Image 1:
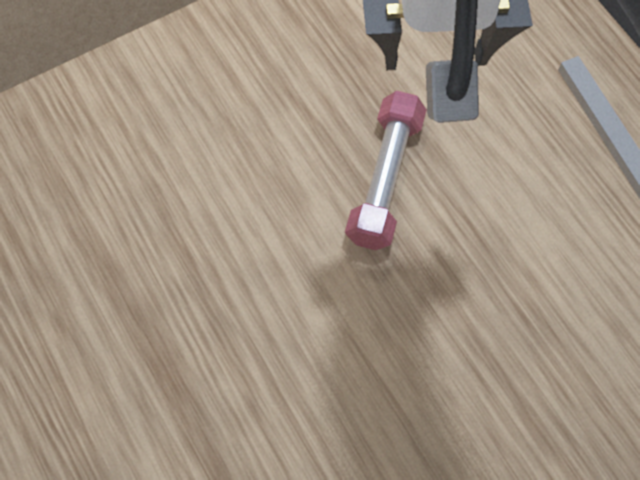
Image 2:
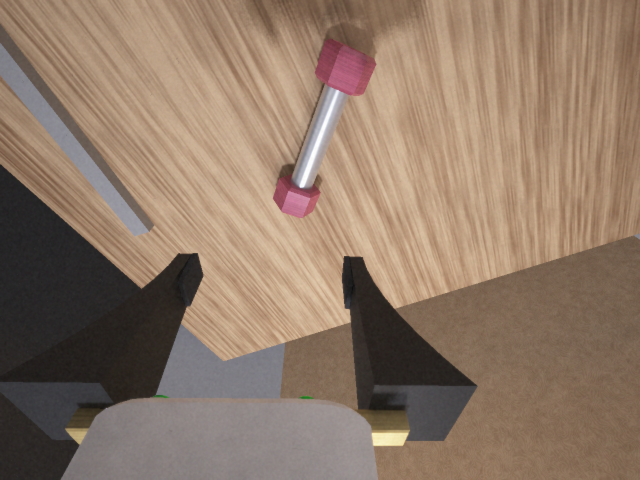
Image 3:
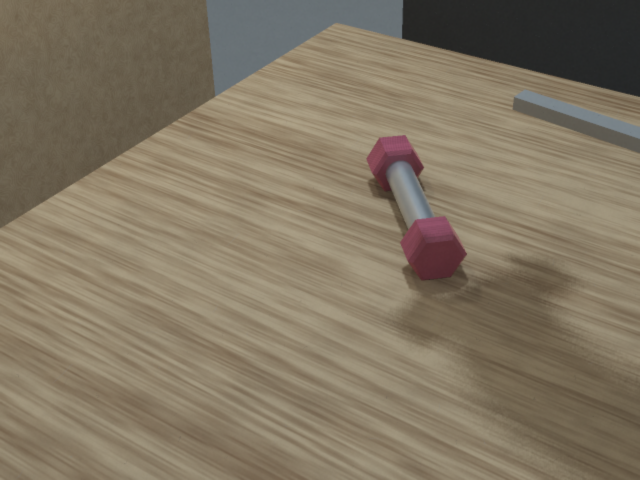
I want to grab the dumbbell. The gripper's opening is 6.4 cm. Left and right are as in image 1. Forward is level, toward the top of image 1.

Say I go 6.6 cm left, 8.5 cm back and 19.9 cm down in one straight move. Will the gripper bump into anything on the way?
Yes
